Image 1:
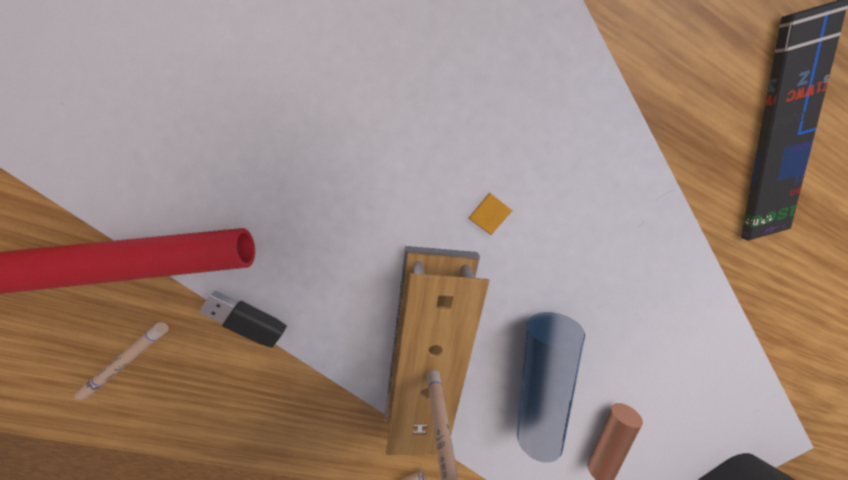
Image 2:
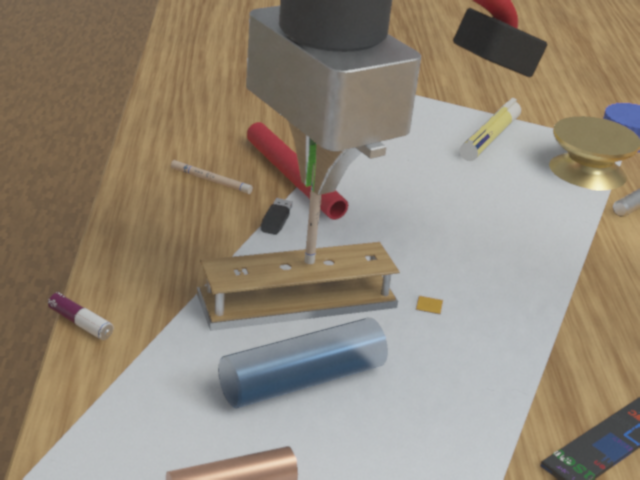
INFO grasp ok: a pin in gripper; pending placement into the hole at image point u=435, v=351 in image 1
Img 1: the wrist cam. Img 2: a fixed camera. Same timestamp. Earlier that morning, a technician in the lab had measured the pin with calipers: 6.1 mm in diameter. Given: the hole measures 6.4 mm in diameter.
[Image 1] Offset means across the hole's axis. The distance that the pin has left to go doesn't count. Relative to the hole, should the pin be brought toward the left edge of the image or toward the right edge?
It should be brought toward the right edge.
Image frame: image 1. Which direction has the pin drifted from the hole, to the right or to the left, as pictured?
It has drifted to the left.
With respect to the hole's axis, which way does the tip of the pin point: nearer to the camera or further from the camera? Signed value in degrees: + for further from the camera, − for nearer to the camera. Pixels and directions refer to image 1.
0
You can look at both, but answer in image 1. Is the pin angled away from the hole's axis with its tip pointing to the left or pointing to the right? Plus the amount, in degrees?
0 degrees
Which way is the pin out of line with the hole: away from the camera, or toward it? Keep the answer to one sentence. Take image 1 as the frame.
It is out of line away from the camera.
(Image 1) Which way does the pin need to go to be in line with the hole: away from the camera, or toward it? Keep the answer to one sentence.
It needs to go toward the camera.
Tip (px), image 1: x=433, y=375
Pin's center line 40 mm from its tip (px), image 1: x=447, y=464
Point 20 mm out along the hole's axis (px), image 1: x=441, y=386
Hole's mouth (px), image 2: x=328, y=261
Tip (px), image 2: x=309, y=261
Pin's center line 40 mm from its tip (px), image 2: x=315, y=203
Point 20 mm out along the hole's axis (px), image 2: x=331, y=233
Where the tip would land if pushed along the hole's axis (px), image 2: x=309, y=264
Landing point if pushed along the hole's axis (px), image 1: x=432, y=371
